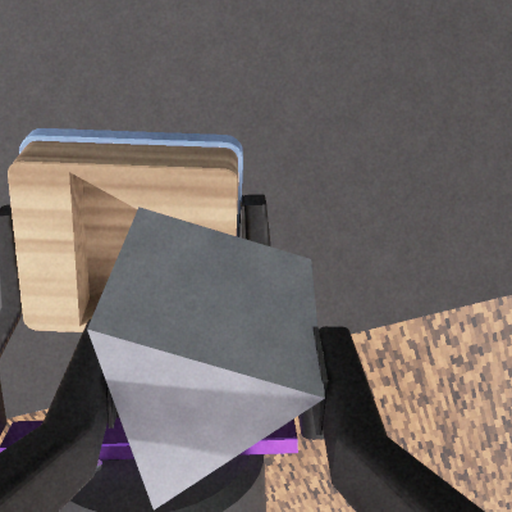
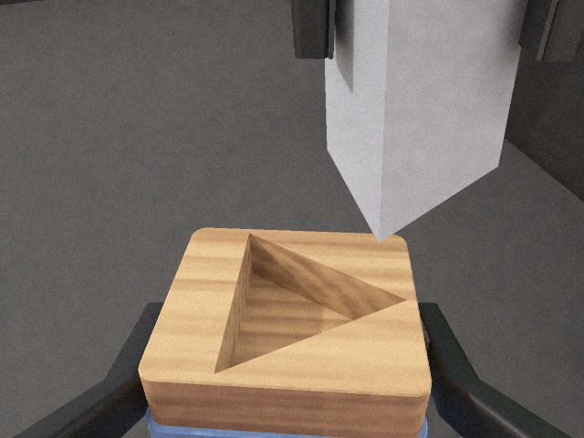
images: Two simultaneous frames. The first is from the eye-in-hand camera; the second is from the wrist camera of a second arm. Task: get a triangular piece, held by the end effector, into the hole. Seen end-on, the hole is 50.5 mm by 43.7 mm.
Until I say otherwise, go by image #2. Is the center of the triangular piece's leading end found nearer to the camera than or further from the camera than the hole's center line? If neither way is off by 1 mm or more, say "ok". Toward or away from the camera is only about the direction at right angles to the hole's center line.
further
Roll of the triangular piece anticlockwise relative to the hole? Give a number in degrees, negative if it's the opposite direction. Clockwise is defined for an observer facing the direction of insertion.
+15
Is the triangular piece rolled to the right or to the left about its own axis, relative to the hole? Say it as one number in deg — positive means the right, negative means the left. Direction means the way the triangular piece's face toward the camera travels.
+15
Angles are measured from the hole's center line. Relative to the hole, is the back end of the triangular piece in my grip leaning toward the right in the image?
No
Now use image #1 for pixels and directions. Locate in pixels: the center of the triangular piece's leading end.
(210, 275)
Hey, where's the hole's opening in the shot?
(125, 255)
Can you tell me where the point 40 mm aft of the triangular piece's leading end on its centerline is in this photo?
(193, 382)
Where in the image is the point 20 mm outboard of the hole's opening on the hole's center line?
(114, 292)
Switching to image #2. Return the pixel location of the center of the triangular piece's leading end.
(399, 181)
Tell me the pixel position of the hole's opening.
(291, 294)
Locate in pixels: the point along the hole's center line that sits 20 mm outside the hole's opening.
(289, 231)
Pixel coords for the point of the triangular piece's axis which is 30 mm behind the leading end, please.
(408, 51)
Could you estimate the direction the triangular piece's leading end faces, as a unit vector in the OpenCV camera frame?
[0.07, 0.82, 0.57]
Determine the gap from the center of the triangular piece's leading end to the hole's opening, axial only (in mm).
28 mm
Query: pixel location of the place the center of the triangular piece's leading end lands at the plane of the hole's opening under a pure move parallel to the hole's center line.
(388, 270)
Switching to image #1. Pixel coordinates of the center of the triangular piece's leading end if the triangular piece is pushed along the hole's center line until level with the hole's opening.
(214, 224)
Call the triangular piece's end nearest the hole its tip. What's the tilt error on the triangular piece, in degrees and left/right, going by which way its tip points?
3° right
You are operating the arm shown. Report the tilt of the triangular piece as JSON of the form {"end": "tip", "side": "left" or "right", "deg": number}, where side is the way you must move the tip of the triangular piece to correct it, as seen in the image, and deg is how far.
{"end": "tip", "side": "left", "deg": 3}
